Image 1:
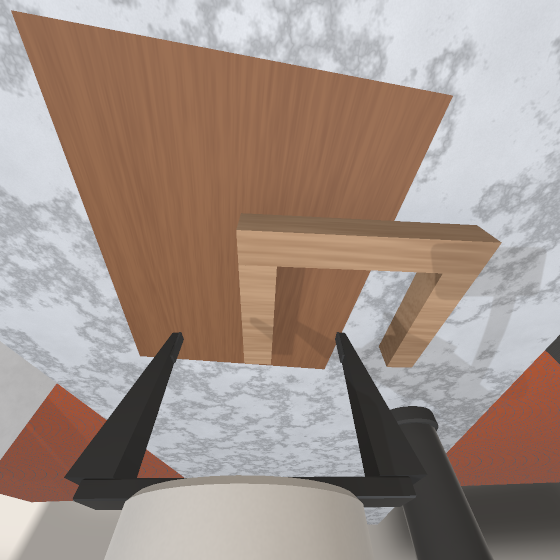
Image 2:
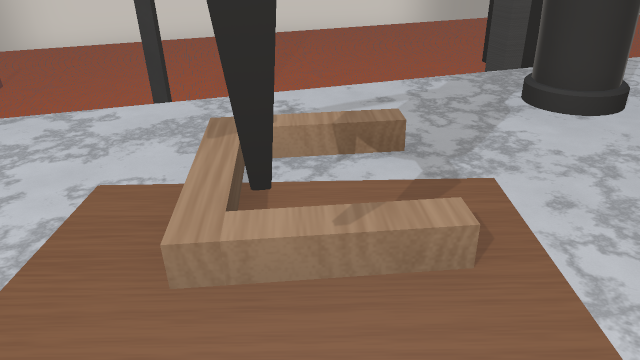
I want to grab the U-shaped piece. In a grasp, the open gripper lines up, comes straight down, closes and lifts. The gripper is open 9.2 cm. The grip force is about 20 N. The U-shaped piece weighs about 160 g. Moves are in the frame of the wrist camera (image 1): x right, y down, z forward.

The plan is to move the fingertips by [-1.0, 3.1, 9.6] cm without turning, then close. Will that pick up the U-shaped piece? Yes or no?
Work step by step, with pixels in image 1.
Open fingertips: [211, 344] and [304, 344]
Their height above the table: 1.2 cm
Way in: clear.
The fingers overlap it by 1.3 cm from their tips.
Width at the pads: 2.6 cm
Once gripped, the pads press on it head-on.
Weight: about 160 g
Center of mass: [347, 290], 10.4 cm horizontally from the middle of where it's gripped
The pads can hold that.
Answer: Yes
